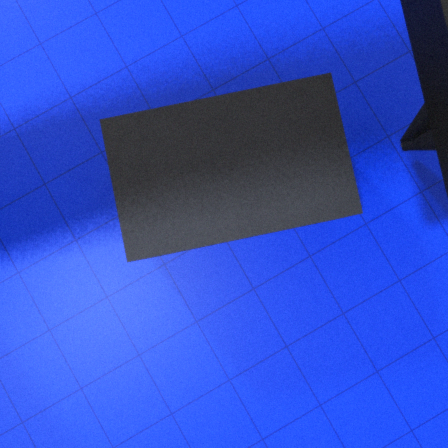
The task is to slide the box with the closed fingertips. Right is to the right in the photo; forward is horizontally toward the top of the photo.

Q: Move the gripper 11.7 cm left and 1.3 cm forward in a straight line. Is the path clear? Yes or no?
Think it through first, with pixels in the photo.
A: Path of the gripper's tip: (404, 144) to (185, 120)
Height above the table: 0.7 cm to 0.7 cm
After 4.0 cm, a finger hits the box at (343, 132).
Answer: No
